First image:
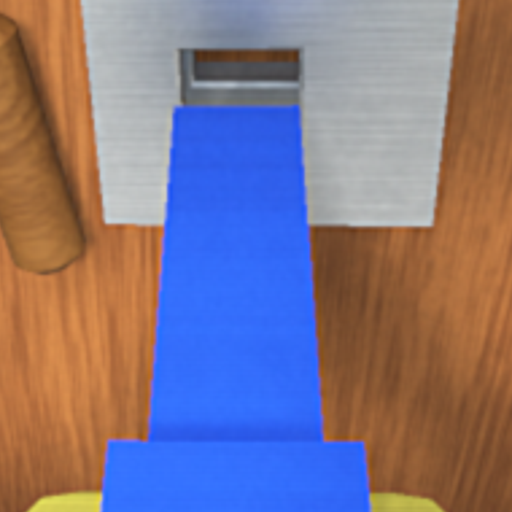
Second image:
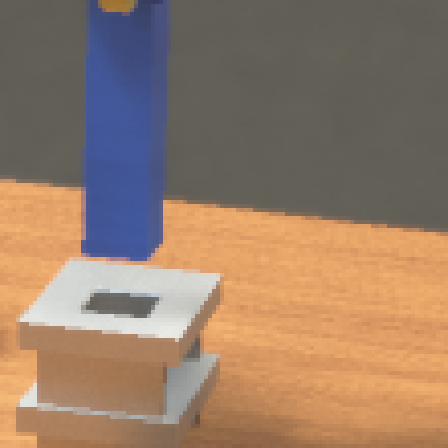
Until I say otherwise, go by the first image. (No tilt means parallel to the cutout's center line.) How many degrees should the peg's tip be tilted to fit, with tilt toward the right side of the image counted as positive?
2°
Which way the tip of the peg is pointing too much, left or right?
It points too much to the left.
